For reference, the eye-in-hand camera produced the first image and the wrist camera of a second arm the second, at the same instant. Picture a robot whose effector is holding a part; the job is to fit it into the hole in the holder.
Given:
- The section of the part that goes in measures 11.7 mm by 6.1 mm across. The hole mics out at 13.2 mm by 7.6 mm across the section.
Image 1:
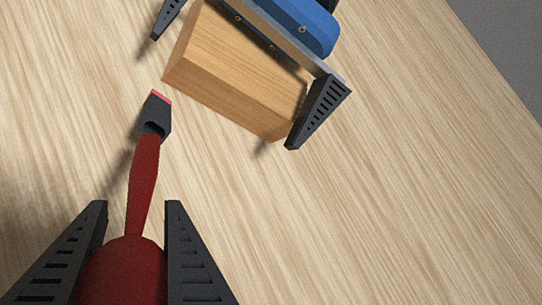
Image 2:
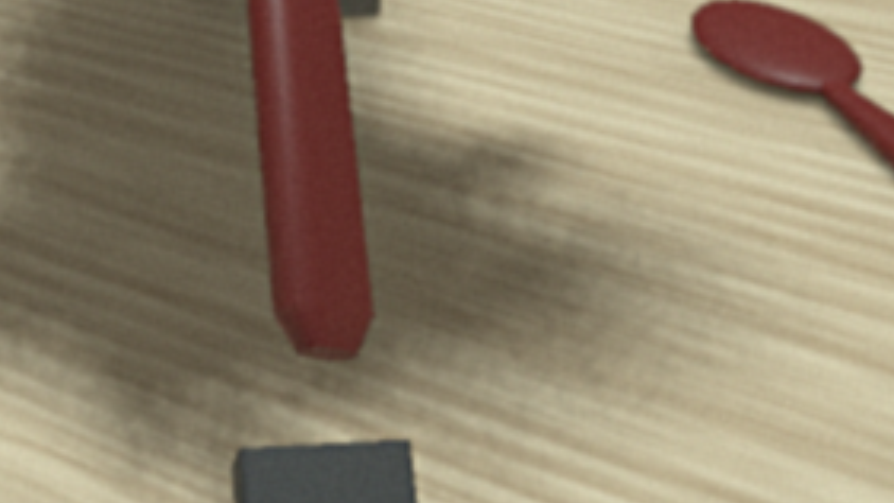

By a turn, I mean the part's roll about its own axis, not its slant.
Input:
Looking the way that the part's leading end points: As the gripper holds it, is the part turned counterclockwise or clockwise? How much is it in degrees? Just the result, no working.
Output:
0°

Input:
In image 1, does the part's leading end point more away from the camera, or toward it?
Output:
Away
